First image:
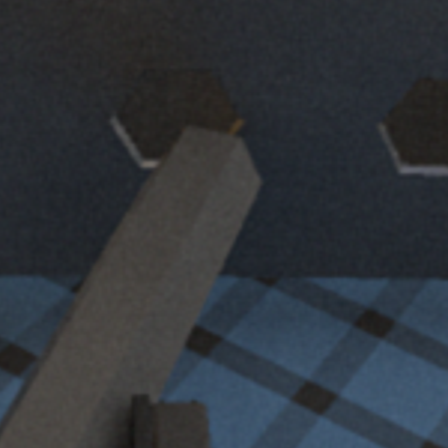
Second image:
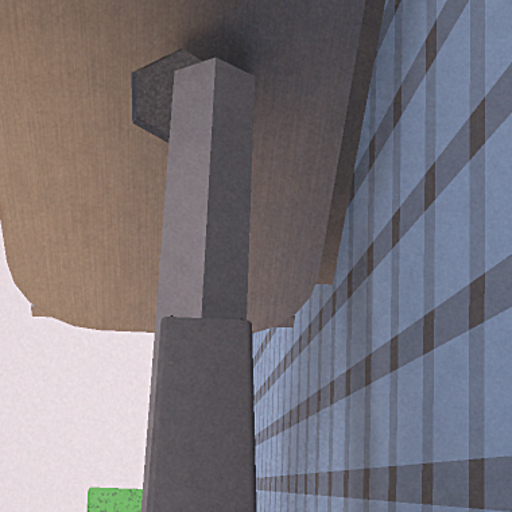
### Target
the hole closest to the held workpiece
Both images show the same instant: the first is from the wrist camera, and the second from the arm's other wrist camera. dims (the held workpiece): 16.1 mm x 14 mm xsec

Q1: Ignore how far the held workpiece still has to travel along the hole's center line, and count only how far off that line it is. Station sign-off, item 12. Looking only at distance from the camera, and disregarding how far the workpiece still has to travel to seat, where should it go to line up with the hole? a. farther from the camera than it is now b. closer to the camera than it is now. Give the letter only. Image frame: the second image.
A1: a

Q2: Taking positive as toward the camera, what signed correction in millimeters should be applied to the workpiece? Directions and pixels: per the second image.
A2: -5.2 mm

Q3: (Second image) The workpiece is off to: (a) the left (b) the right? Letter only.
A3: b

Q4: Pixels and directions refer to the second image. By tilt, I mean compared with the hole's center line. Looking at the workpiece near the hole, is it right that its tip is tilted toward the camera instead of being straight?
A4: Yes

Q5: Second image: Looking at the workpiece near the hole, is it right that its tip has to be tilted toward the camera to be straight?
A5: No

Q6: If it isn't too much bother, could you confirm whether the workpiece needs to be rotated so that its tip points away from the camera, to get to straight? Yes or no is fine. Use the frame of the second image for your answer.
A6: Yes
